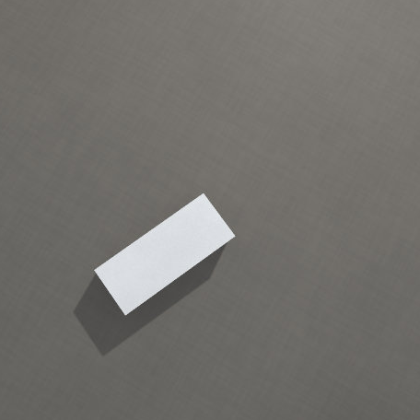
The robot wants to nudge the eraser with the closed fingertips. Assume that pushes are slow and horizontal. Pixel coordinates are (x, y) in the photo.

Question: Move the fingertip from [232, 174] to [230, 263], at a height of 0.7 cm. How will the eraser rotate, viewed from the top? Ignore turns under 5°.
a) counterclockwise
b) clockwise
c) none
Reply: b
